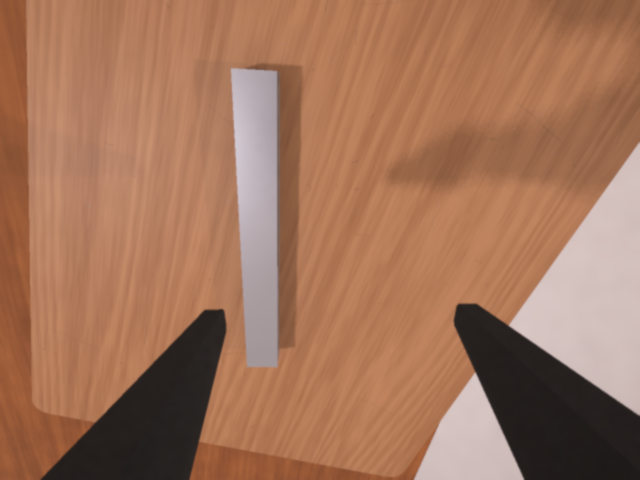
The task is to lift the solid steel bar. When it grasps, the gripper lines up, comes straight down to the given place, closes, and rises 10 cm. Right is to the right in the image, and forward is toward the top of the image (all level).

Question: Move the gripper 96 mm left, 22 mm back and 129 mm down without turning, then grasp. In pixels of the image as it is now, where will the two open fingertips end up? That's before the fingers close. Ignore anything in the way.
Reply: (143, 237) and (259, 235)

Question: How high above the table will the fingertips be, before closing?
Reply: 10 mm

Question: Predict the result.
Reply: A finger hits the solid steel bar on the way in.
